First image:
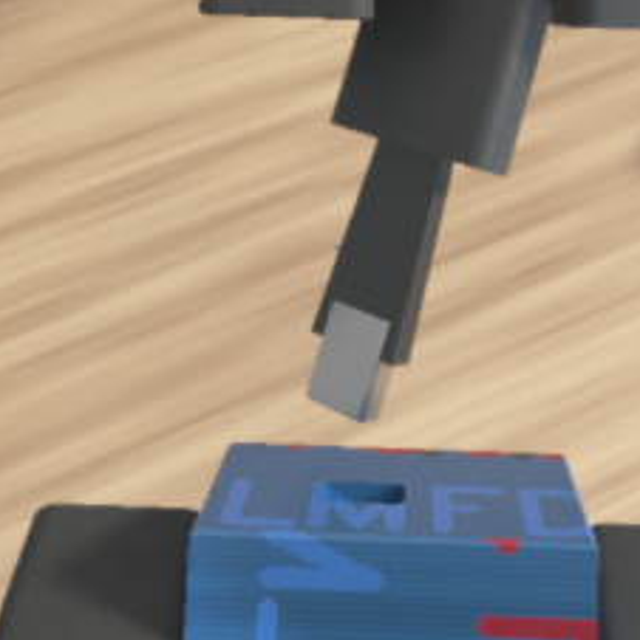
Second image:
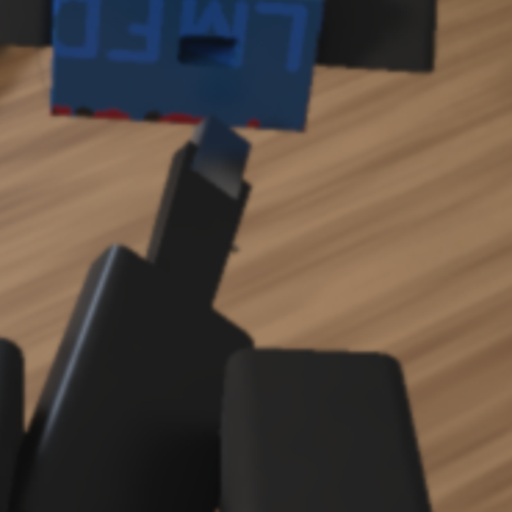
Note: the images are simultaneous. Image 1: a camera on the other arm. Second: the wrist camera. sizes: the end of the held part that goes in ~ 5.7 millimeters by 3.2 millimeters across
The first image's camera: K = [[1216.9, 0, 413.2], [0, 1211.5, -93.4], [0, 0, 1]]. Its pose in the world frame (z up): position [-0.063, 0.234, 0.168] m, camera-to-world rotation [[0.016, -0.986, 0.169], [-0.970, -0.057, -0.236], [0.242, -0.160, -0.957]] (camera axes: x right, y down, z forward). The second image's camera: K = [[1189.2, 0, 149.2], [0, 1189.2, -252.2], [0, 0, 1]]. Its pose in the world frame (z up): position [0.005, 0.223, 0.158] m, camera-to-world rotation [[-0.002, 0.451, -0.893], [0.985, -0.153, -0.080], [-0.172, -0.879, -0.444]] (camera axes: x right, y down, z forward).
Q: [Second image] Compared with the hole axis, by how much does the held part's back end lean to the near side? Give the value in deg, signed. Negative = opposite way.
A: -2
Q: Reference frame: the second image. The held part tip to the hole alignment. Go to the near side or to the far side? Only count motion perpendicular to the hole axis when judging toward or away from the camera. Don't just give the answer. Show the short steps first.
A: The second image: tip at (223, 136), hole at (208, 51)
The first image: tip at (341, 408), hole at (361, 492)
Let g be the gap along the axis, d the offset away from the second image's camera, and s the offset to the right in the second image
s ≈ 1.0 mm
In the second image it looks 8.5 mm out along the axis: 0.6 g + 0.8 d - 0.01 s = 8.5
In the first image it looks 6.0 mm out along the axis: 0.94 g + 0.35 d - 0.04 s = 6.0
Solving: g = 3.4 mm, d = 8.1 mm
=> near side
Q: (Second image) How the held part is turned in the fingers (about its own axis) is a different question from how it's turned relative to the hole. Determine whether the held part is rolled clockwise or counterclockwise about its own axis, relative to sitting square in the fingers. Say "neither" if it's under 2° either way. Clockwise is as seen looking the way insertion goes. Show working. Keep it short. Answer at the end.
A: Across its tip, its midline runs from (201, 120) to (245, 152)
Square in the fingers, that would run from (196, 130) to (250, 142)
So it's rolled about 31° clockwise
=> clockwise
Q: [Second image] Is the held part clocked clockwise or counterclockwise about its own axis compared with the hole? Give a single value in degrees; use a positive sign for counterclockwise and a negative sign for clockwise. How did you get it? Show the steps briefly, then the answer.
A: Across its tip, its midline runs from (201, 120) to (245, 152)
Matched to the hole, that would run from (196, 129) to (250, 142)
So it's rolled about 30° clockwise
=> -30
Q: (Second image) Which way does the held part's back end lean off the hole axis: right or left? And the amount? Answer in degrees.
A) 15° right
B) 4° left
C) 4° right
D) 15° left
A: D
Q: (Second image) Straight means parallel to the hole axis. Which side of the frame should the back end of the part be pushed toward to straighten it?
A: Right
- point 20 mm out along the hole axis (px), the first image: (372, 214)
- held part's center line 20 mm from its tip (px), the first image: (412, 164)
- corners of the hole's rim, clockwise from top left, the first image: (320, 481), (405, 484), (404, 504), (316, 501)
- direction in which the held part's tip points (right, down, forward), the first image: [-0.28, 0.95, -0.16]
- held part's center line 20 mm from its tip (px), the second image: (175, 294)
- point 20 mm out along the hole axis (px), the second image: (215, 191)
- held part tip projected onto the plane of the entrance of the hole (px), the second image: (221, 113)
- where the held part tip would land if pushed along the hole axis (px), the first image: (339, 453)
